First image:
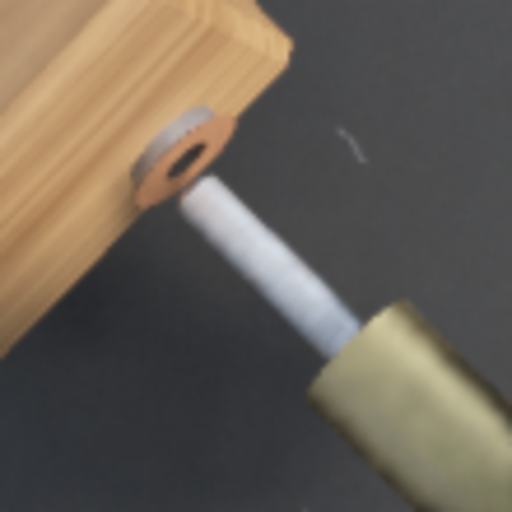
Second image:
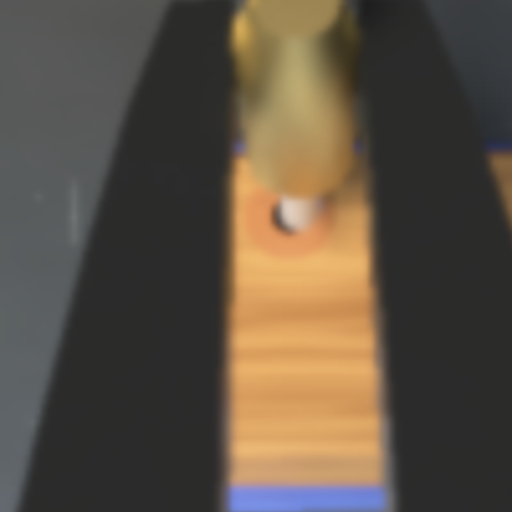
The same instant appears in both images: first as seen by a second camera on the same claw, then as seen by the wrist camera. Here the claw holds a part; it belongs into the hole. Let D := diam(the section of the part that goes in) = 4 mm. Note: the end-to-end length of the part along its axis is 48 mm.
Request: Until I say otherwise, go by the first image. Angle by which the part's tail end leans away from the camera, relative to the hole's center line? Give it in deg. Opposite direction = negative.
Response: 0

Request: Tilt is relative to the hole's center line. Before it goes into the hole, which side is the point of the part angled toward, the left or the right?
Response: It's angled toward the left.
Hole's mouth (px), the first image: [185, 160]
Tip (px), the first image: [191, 189]
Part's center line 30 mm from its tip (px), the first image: [469, 464]
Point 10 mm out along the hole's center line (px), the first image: [271, 252]
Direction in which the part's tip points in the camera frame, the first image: [-0.69, -0.69, 0.20]
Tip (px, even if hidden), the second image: [300, 214]
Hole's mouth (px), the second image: [289, 216]
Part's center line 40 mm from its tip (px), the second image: [296, 45]
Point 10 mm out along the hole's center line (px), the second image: [292, 182]
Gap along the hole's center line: 2.1 mm
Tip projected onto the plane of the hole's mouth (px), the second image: [299, 221]
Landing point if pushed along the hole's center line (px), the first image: [173, 170]

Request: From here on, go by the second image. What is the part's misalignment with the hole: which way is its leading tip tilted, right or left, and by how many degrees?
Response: Right, 2 degrees
